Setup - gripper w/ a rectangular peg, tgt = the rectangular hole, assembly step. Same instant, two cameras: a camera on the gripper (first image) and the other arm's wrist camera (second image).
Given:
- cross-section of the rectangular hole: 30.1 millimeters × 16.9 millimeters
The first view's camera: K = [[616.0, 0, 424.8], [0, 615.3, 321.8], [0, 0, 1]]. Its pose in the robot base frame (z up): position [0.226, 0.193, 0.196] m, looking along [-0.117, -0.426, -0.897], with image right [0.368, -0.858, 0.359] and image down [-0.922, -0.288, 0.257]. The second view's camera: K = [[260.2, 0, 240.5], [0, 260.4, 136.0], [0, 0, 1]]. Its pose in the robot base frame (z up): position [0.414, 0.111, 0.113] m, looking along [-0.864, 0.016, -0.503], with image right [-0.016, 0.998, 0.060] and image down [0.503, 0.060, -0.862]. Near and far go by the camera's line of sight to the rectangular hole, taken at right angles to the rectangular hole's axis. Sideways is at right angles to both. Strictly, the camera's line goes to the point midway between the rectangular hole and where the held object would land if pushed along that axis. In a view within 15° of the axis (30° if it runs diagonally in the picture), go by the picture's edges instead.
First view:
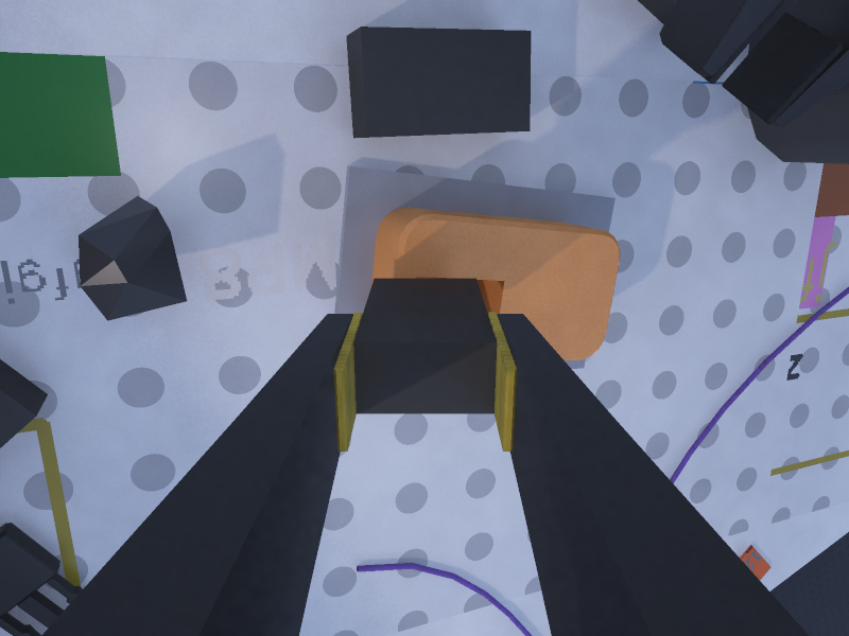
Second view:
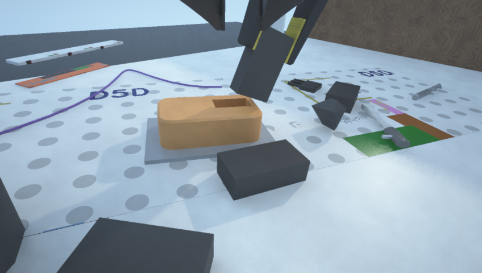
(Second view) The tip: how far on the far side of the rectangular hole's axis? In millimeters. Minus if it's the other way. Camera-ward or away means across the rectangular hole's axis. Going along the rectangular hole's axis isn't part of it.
2.6

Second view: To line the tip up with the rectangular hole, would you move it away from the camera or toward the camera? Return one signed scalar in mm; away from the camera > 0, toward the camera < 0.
-2.6

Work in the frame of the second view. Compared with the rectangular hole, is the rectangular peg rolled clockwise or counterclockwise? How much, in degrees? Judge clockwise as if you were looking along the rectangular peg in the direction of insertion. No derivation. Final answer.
counterclockwise, 8°

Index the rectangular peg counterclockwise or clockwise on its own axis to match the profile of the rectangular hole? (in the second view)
clockwise

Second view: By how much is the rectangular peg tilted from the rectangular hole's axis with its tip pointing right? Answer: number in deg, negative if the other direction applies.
-18

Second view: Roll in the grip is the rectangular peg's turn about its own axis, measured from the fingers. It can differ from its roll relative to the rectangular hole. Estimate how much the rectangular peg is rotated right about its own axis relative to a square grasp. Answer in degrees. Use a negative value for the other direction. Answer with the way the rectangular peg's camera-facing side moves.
0

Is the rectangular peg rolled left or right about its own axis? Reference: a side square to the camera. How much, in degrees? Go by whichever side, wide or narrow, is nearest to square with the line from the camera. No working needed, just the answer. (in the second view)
right, 31°

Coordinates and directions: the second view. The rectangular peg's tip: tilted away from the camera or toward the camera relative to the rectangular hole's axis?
toward

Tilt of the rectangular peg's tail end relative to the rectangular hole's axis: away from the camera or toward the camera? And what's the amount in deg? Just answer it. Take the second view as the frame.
away, 11°

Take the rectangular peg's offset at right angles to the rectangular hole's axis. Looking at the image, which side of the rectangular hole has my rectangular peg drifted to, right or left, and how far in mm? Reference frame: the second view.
Right, 13.4 mm
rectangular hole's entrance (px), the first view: (457, 305)
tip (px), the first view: (425, 305)
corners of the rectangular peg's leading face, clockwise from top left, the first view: (374, 278), (476, 278), (474, 331), (375, 331)
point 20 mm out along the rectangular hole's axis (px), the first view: (486, 322)
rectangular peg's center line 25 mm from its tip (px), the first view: (425, 333)
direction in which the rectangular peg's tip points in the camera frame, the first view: [0.00, -0.31, 0.95]
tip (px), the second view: (248, 95)
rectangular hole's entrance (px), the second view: (231, 102)
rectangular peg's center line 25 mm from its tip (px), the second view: (260, 66)
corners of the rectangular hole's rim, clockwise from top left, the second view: (211, 99), (246, 98), (251, 105), (215, 107)
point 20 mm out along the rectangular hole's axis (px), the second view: (232, 79)
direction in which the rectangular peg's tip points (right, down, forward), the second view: [-0.37, 0.87, 0.31]
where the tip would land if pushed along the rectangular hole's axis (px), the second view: (247, 102)
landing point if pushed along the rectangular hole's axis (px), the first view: (417, 300)
